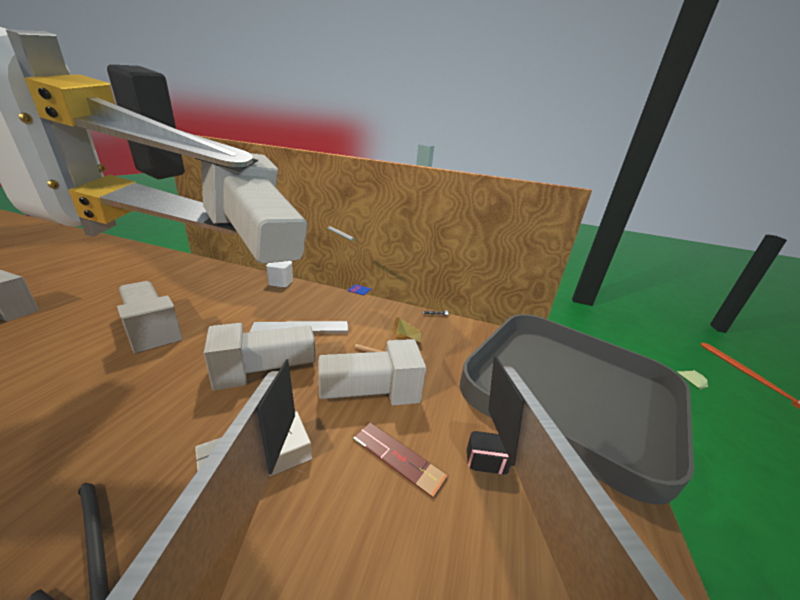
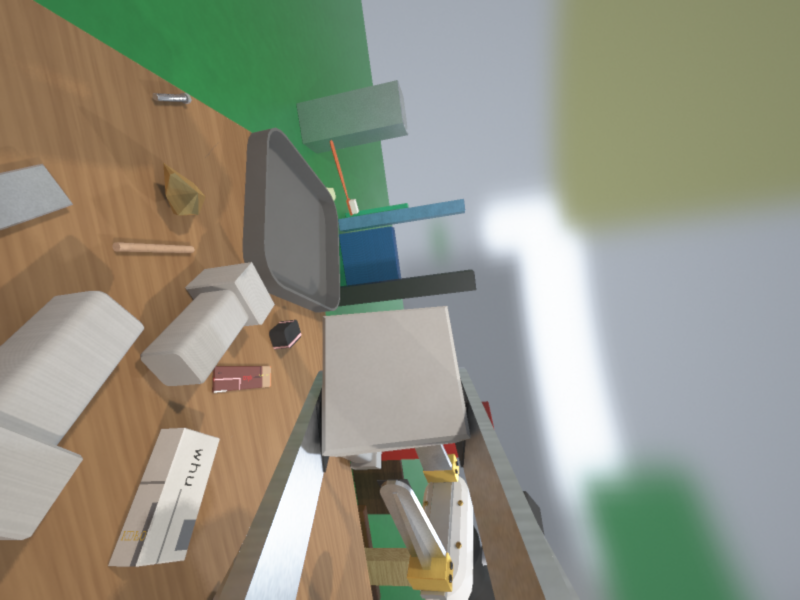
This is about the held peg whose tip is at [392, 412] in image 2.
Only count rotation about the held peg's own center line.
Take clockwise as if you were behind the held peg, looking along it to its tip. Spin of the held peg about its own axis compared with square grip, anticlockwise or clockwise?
anticlockwise

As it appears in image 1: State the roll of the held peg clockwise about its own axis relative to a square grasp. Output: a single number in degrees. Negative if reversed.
4
